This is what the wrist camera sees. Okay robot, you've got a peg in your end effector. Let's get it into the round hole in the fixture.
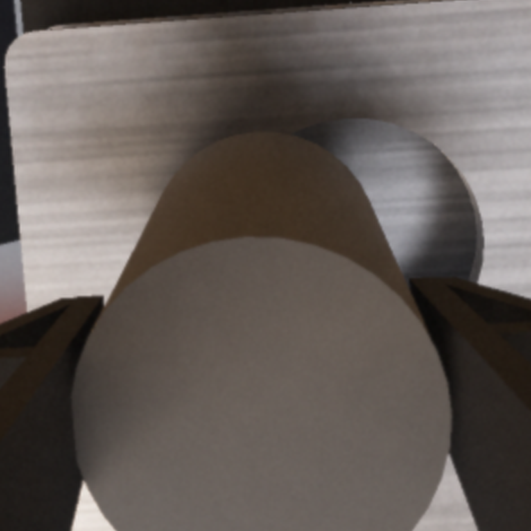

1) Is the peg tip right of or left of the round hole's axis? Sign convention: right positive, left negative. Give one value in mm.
-11.6

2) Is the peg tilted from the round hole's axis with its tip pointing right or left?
Right

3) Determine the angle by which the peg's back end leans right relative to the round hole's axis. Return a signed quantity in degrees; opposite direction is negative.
-2

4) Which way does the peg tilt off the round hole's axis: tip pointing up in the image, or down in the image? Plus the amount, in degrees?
0°
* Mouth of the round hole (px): (352, 247)
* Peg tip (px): (263, 244)
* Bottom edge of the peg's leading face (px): (261, 353)
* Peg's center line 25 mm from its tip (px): (261, 291)
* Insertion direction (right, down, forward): [0.08, -0.17, 0.98]
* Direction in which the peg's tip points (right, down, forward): [0.10, -0.17, 0.98]
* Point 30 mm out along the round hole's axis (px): (377, 305)
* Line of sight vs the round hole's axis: 13°

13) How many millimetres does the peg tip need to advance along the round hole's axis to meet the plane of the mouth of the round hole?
Unclear from nearly end-on: probably 0 to 6 mm. A side view would settle it.
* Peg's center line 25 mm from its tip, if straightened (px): (268, 290)
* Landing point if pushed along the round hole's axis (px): (263, 243)
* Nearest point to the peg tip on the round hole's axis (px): (352, 248)
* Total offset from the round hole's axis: 11.6 mm
